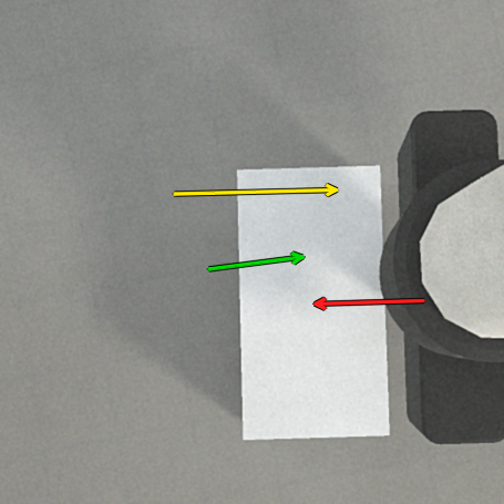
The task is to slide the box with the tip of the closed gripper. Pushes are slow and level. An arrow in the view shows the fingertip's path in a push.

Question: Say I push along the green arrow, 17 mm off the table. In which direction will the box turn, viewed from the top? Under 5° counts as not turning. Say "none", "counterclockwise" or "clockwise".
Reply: clockwise
